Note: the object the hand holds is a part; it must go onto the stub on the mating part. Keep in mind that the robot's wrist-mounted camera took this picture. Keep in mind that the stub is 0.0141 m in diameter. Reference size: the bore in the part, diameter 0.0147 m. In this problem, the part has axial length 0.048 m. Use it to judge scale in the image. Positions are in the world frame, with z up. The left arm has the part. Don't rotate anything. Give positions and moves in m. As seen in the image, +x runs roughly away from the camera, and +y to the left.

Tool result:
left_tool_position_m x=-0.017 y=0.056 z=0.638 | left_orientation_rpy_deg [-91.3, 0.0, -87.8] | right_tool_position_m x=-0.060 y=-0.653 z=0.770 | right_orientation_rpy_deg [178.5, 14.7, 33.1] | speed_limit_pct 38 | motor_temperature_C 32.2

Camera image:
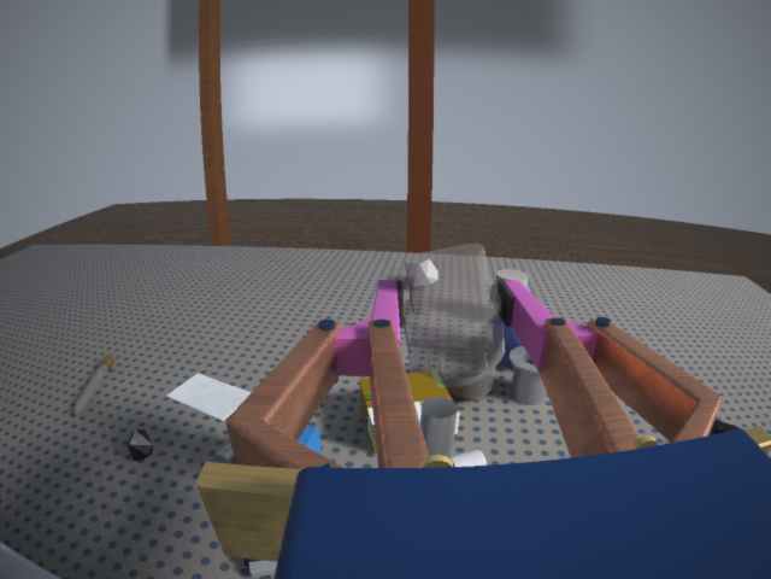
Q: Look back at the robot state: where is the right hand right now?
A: x=-0.060 y=-0.653 z=0.770

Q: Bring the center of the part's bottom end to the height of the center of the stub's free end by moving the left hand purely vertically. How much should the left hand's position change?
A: x=0.000 y=0.000 z=-0.012

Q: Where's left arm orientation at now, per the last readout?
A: [-91.3, 0.0, -87.8]

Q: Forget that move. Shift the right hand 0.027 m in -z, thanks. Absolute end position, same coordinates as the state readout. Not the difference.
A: x=-0.060 y=-0.653 z=0.743
